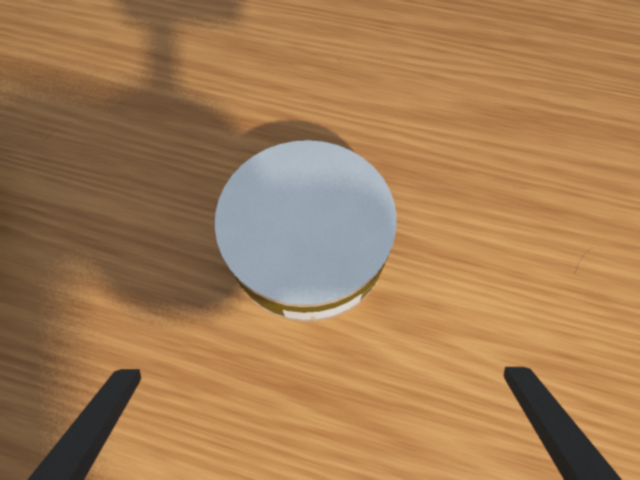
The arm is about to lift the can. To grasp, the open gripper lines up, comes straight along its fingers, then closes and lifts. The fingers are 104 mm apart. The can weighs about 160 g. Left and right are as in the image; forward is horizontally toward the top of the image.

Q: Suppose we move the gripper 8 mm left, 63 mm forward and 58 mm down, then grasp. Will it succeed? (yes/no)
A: yes

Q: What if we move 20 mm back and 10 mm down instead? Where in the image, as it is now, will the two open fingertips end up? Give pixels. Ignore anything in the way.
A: (143, 447) and (501, 445)

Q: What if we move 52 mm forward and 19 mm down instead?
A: (184, 232) and (459, 230)

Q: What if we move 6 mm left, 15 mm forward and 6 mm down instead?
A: (137, 325) and (468, 323)

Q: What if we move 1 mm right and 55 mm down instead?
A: (197, 385) and (452, 384)
